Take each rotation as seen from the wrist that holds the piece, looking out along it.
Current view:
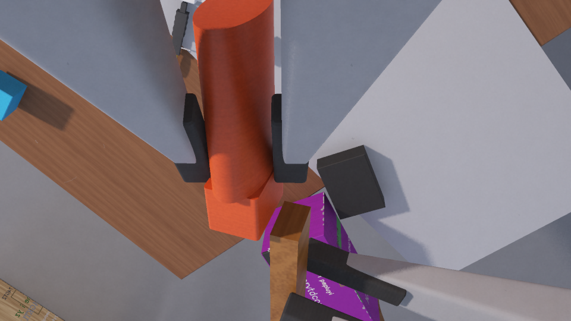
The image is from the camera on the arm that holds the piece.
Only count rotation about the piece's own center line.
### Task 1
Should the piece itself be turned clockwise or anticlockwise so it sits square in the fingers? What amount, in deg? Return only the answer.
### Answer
19 degrees anticlockwise
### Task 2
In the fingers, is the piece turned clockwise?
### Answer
Yes
